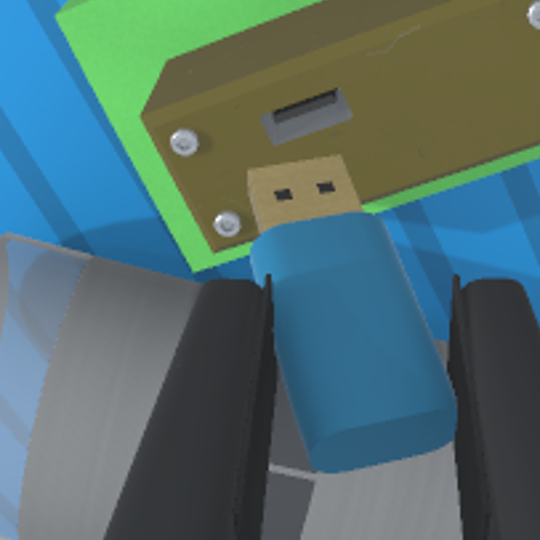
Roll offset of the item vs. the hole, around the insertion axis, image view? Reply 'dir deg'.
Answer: cw 21.2
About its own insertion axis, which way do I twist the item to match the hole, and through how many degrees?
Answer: Counterclockwise, through 21.2 degrees.
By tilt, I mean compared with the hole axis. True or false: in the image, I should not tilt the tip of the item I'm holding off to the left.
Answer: True
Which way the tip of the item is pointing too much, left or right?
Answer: It points too much to the left.
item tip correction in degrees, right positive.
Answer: 18.1
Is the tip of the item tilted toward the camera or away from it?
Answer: toward
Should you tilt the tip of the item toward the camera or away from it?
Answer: away
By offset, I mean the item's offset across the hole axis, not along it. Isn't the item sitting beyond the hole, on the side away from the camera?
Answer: No
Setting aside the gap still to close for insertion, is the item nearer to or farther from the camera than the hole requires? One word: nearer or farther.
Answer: nearer
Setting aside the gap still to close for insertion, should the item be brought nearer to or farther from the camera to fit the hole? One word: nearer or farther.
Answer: farther
